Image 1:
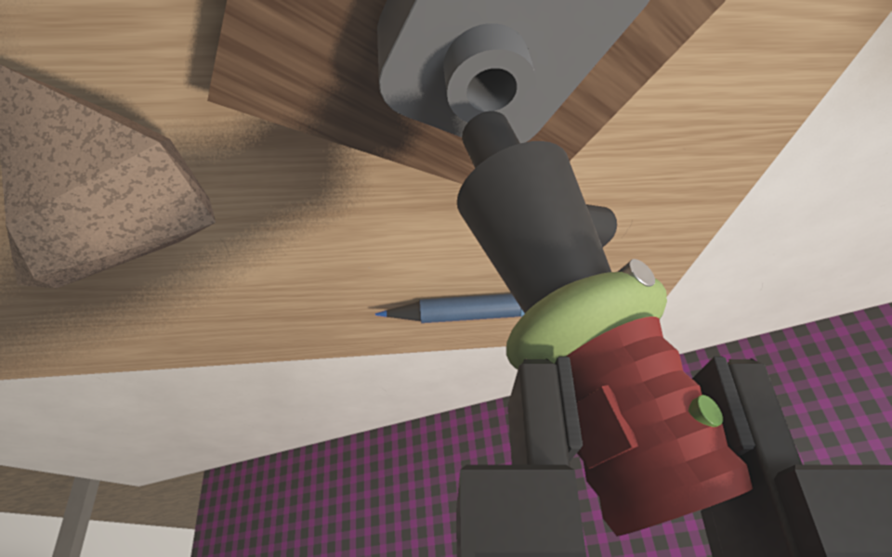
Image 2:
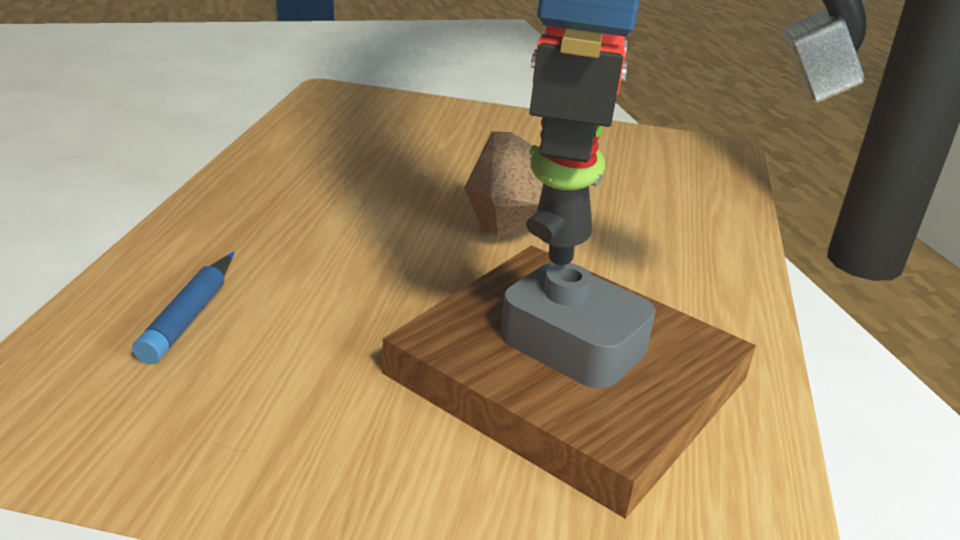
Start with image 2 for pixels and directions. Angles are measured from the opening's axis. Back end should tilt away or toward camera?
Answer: away
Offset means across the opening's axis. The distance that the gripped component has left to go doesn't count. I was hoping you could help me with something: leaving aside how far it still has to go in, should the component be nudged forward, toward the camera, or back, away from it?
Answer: forward
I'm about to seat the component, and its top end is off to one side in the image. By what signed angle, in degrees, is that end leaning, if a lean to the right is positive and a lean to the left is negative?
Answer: -3°
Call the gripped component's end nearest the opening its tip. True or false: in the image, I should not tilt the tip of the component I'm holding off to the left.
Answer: False
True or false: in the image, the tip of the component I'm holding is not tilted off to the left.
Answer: True
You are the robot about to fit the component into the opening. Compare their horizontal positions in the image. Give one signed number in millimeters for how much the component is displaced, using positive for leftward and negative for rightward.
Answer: +5.6 mm
